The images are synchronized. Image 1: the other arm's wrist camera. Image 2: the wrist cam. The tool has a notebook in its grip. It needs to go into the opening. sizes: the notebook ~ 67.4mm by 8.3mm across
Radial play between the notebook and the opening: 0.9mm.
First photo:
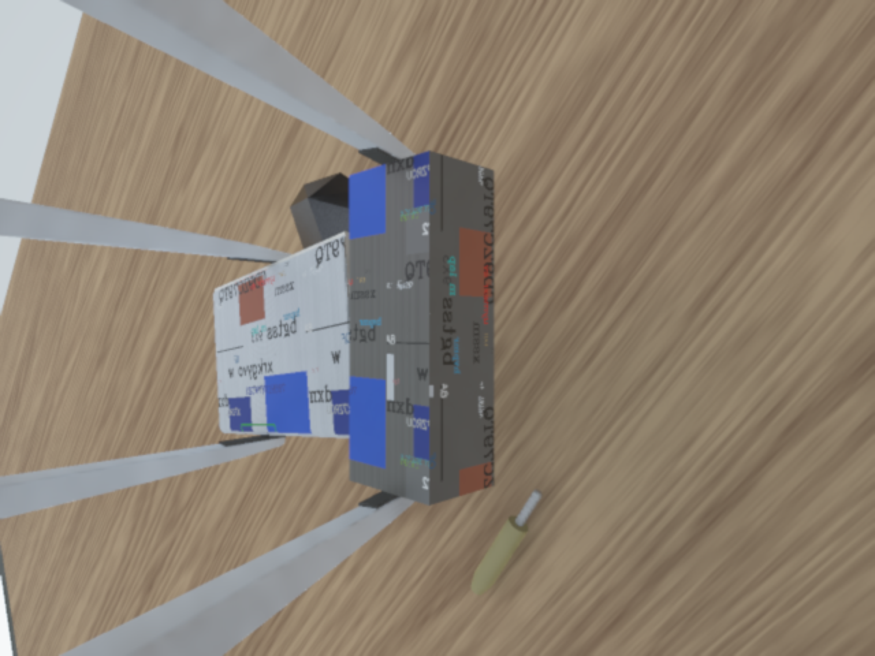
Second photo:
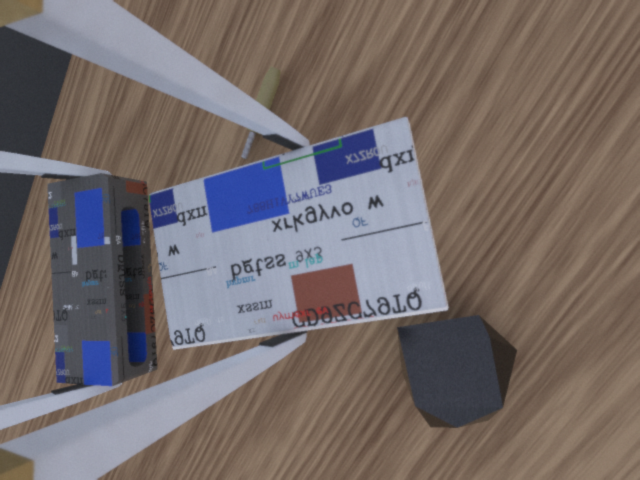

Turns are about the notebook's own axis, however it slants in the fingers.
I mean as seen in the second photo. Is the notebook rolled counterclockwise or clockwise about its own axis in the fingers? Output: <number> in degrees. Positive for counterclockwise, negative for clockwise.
-1
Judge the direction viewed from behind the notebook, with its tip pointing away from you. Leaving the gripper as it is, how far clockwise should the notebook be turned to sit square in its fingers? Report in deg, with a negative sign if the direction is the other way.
-1
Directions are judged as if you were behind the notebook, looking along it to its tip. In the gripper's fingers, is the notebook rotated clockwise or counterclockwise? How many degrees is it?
1° clockwise
